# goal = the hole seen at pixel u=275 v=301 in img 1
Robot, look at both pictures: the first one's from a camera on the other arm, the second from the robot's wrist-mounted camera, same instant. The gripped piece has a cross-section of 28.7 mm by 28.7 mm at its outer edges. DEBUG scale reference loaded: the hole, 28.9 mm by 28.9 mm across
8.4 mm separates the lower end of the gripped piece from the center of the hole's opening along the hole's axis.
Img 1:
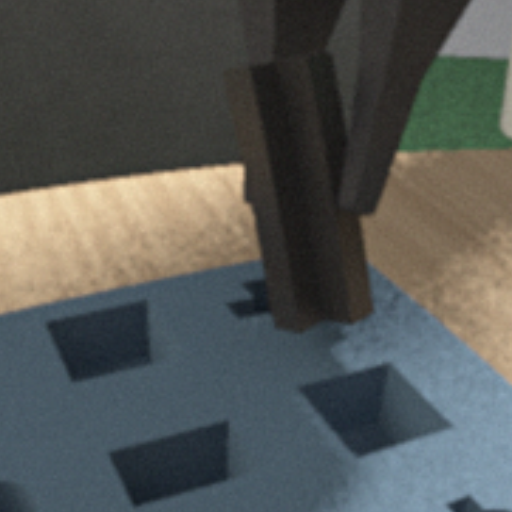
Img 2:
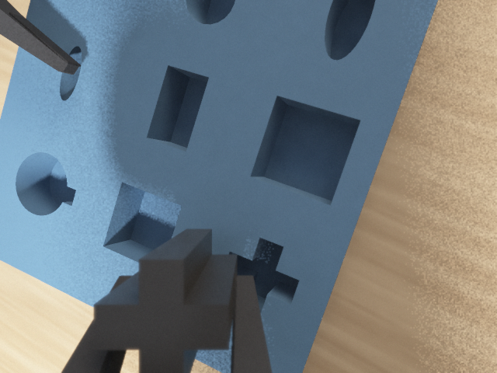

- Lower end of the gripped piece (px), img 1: [322, 311]
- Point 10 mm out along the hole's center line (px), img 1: [277, 272]
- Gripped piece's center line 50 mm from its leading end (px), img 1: [290, 131]
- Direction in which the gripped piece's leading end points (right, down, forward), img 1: [0.22, 0.87, 0.44]
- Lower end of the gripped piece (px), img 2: [199, 267]
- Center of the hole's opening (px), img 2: [259, 277]
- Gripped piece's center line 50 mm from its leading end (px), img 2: [176, 303]
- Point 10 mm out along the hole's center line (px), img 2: [252, 283]
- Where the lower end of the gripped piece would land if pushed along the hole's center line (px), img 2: [207, 262]
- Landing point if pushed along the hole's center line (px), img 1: [319, 336]
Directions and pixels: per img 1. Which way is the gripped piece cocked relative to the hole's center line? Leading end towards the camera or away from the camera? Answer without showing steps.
Towards
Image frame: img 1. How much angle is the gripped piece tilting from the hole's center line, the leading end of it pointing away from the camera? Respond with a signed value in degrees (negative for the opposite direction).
-10
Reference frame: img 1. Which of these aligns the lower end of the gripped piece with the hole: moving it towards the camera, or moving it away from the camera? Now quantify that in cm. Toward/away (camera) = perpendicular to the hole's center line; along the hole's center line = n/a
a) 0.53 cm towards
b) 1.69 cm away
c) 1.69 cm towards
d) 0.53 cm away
b
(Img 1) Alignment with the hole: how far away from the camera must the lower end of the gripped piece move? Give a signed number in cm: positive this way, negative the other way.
1.69
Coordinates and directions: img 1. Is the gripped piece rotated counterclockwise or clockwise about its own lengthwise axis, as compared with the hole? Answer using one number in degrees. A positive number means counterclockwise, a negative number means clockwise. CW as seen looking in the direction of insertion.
19
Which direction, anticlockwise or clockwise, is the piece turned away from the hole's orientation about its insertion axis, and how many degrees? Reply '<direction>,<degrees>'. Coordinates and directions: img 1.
anticlockwise,19
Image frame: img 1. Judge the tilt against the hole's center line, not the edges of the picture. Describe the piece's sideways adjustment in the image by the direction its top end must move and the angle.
Right, 14°
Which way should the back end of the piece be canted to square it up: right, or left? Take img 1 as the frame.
It should be canted right.
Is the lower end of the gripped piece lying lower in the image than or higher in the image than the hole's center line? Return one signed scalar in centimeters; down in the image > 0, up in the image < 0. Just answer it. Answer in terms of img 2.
-0.43
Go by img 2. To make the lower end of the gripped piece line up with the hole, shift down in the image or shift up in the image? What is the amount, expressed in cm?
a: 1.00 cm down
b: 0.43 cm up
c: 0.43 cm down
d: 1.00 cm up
c
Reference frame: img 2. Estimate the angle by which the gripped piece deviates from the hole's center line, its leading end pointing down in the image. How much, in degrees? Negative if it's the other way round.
1
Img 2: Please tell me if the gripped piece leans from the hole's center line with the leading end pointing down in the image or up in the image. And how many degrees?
Down, 1°
